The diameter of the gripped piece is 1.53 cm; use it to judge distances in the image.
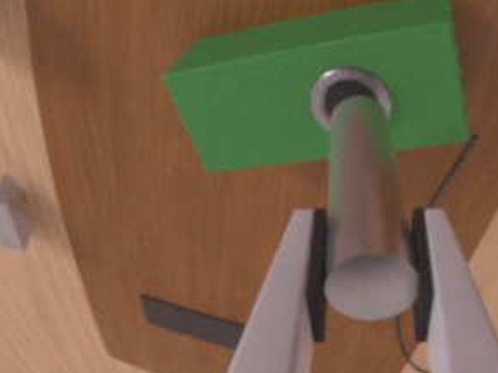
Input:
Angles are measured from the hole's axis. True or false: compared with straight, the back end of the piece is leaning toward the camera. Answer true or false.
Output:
true
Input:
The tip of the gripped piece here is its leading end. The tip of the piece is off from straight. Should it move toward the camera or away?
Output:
toward
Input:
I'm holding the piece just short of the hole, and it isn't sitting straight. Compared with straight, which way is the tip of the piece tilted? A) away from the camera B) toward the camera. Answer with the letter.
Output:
A
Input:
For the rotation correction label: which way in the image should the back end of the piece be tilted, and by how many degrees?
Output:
Left, 7°
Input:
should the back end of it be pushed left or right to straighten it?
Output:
left
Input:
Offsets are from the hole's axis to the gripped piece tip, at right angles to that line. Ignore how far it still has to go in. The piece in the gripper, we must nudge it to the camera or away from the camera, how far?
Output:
Away from the camera, 4.6 mm.
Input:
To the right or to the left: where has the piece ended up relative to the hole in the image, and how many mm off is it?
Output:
To the right, 3.7 mm
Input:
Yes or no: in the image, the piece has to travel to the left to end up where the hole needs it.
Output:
Yes
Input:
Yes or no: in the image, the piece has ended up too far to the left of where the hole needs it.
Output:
No
